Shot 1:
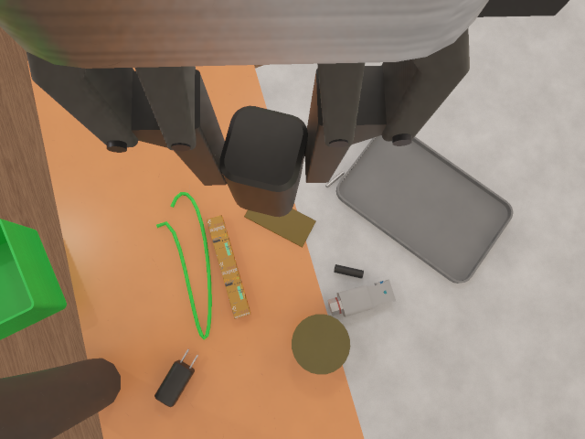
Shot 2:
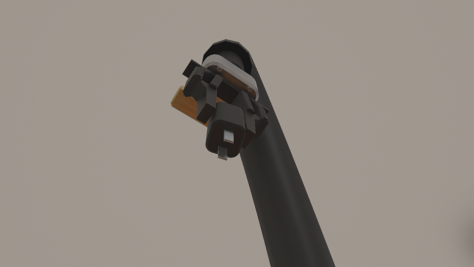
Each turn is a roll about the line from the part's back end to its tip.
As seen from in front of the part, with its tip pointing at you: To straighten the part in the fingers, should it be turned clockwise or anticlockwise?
clockwise
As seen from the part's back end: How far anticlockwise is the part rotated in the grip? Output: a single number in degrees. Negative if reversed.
-15
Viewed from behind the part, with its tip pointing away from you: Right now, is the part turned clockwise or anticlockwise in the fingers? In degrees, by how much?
clockwise, 15°
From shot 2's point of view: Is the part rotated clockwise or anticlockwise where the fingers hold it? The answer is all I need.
anticlockwise
